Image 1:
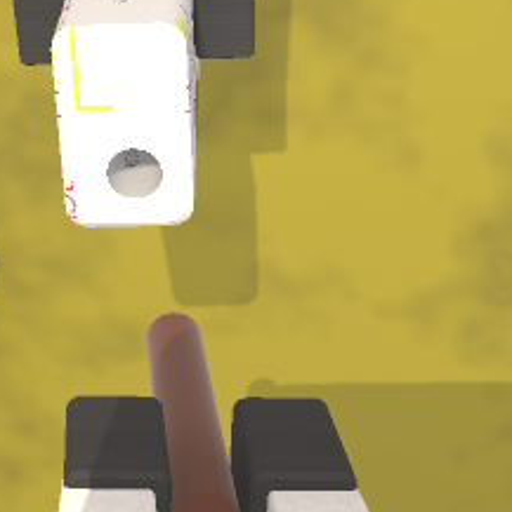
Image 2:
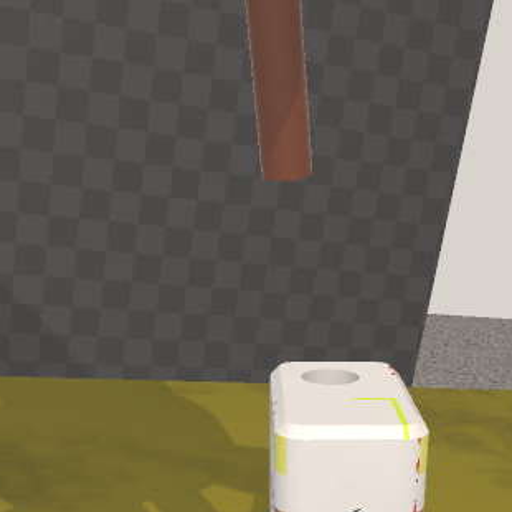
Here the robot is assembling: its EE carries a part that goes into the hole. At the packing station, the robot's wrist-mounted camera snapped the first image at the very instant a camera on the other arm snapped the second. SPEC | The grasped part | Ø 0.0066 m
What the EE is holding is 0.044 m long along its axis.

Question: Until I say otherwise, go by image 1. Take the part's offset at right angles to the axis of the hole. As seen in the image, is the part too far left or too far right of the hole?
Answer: Too far right
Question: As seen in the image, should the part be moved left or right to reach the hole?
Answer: Left
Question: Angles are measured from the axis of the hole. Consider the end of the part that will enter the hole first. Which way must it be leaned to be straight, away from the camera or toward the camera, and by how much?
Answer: Toward the camera, 11°
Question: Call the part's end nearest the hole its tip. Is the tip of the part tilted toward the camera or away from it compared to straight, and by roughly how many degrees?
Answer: Away from the camera, 11°
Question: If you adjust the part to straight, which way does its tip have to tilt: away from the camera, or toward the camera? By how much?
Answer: Toward the camera, 11 degrees
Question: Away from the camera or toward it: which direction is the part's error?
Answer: Away from the camera.
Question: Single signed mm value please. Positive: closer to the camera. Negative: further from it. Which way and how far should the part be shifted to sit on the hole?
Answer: 9.7
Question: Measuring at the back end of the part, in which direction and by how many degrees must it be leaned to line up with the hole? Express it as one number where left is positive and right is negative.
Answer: +4°
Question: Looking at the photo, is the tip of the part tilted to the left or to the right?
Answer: To the left.
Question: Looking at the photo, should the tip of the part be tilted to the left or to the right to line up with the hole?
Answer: To the right.
